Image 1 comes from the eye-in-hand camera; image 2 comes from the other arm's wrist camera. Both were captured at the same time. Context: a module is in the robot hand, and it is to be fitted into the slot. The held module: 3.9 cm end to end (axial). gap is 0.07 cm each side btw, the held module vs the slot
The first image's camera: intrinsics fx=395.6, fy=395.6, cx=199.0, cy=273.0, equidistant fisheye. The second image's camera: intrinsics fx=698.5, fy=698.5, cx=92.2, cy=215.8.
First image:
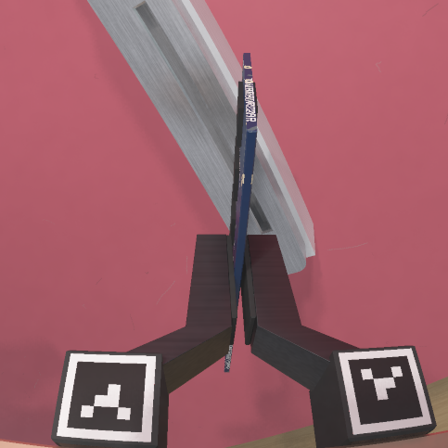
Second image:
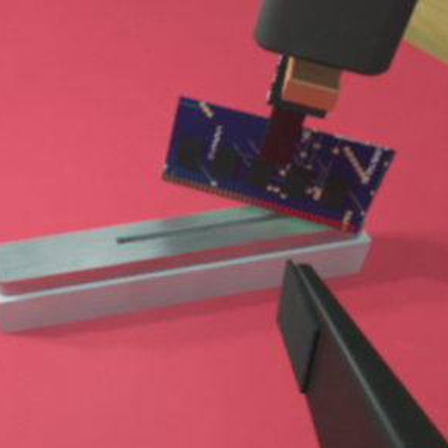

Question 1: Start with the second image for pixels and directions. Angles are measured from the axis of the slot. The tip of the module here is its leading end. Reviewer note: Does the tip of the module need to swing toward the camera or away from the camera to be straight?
The tip needs to swing 5.5° away from the camera.
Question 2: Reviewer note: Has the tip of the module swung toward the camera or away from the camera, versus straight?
The tip has swung 5.5° toward the camera.
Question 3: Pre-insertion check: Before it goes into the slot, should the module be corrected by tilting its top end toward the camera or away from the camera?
Its top end should be tilted 5.5° toward the camera.
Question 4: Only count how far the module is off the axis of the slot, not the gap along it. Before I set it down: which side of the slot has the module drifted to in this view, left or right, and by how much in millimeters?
Right, 14.5 millimeters
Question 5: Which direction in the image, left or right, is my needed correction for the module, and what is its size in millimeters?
Left, 14.5 mm
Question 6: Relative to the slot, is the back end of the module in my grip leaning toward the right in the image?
Yes
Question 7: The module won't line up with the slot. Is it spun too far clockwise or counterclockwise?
It's spun 29.1° too far clockwise.
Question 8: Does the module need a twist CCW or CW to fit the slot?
It needs a 29.1° twist CCW.
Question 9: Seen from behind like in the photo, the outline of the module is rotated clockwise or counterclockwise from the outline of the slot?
clockwise
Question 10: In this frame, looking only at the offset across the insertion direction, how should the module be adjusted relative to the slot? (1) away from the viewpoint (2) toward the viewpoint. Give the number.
2
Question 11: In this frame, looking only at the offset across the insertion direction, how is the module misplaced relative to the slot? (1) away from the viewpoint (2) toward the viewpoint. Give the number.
1
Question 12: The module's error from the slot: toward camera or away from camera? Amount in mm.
Away from camera, 8.5 mm.
